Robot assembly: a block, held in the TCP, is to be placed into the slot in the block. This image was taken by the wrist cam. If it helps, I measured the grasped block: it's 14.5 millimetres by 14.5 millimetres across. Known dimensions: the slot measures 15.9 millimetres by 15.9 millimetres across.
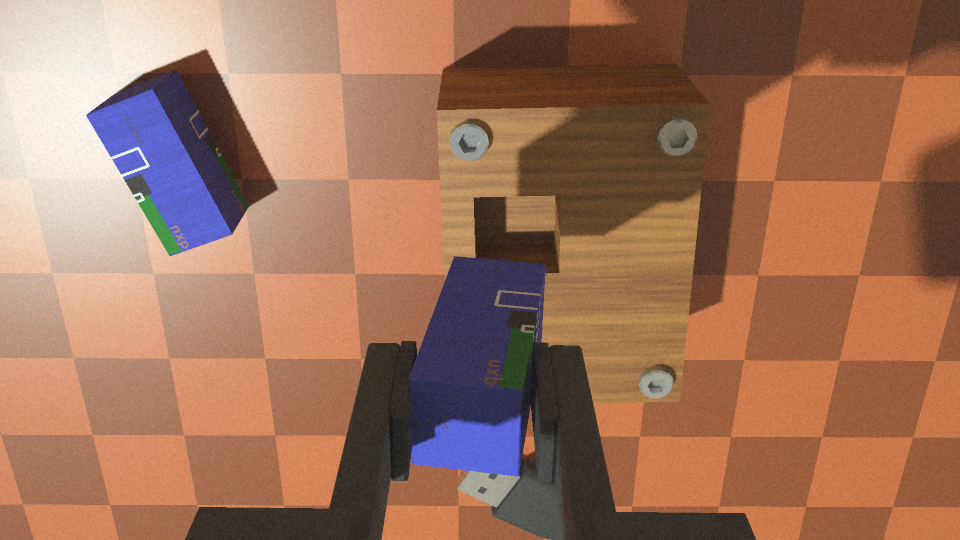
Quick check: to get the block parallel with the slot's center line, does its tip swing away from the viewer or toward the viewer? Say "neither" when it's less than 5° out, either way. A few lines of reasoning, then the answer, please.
Tip at (498, 298)
30 mm back along its center line: (467, 418)
If it were straight, that would be at (503, 410)
The difference has a component of 7.8 px away from the viewer
At about 6.2 px/mm, that's 7.8 / 6.2 = 1.3 mm
Its tail end leans asin(1.3 / 30) = 2° that way, so its tip points toward the viewer
Answer: neither

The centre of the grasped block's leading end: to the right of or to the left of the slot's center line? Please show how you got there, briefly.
Tip at (498, 298), slot at (517, 236)
Gap along the axis ≈ 24.4 mm
Pushed straight in, it lands at (496, 234)
Its miss has a component of 20.9 px to the left
Scale that way ≈ 5.36 px/mm
Offset = 20.9 / 5.36 = 3.9 mm
Answer: Left

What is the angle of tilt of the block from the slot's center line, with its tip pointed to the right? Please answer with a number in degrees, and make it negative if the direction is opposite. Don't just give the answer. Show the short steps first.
Tip at (498, 298)
30 mm back along its center line: (467, 418)
If it were straight, that would be at (503, 410)
The difference has a component of 36.3 px to the left
At about 7.61 px/mm, that's 36.3 / 7.61 = 4.8 mm
Its tail end leans asin(4.8 / 30) = 9° that way, so its tip points to the right
Answer: +9

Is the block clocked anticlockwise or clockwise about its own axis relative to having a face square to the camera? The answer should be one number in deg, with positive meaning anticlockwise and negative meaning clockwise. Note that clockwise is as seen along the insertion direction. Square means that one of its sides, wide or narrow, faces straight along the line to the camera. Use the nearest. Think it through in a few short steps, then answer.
Across its tip, its midline runs from (454, 294) to (543, 302)
Square to the camera, that would run from (455, 287) to (542, 309)
So it's rolled about 11° anticlockwise
Answer: +11
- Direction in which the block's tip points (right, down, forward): [0.16, -0.50, 0.85]
